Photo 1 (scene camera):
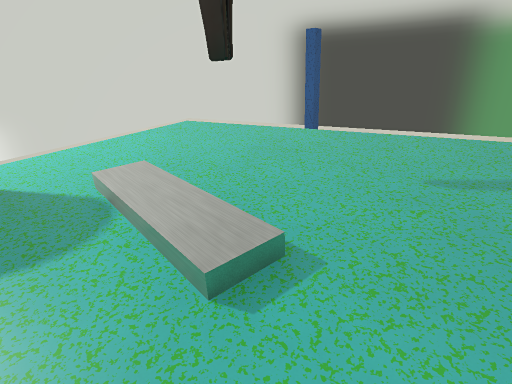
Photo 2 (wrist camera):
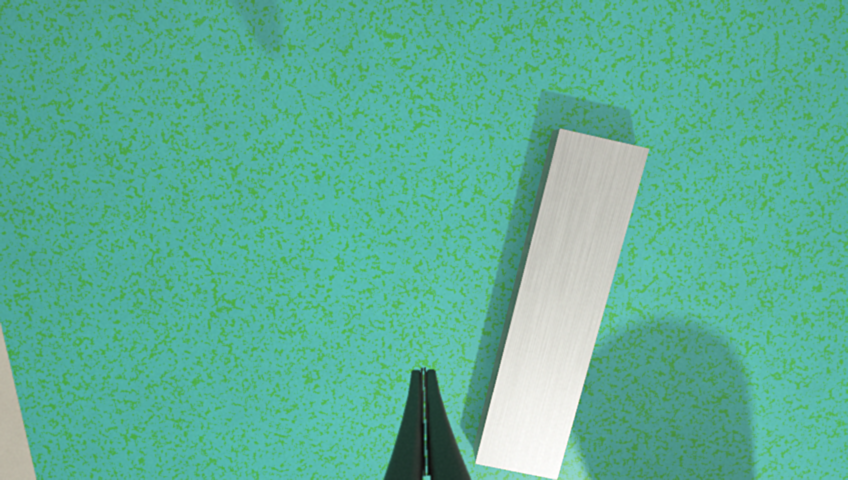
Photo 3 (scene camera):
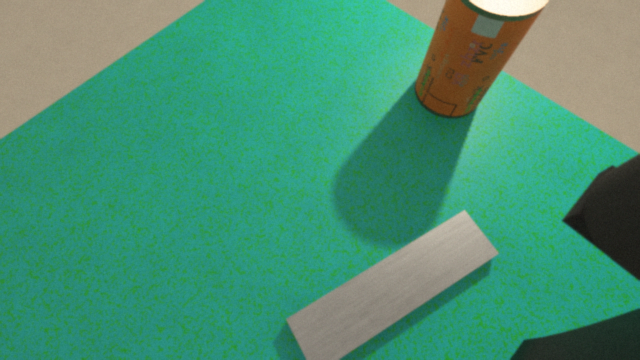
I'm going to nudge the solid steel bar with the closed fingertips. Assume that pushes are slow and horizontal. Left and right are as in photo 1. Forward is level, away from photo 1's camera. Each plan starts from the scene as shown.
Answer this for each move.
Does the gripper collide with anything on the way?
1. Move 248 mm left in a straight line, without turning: Yes
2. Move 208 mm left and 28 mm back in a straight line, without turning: Yes
